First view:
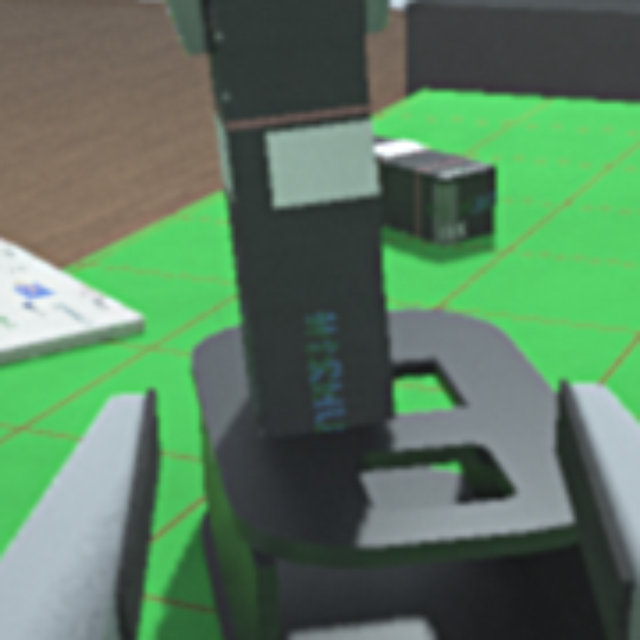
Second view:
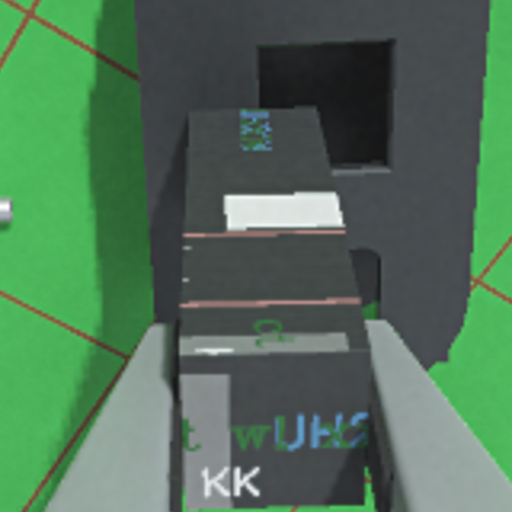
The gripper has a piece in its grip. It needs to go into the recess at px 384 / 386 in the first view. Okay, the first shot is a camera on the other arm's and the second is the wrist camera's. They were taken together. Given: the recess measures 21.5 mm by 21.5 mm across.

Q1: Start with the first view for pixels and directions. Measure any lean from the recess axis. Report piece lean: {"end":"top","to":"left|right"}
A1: {"end":"top","to":"left"}
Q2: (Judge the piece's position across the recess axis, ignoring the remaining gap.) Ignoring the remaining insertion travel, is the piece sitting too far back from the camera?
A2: No.
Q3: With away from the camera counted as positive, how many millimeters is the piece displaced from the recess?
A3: -11 mm
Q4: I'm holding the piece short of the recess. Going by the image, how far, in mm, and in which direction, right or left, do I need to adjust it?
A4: 10 mm, right
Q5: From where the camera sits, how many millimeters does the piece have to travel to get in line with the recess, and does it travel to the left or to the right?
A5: 10 mm, to the right
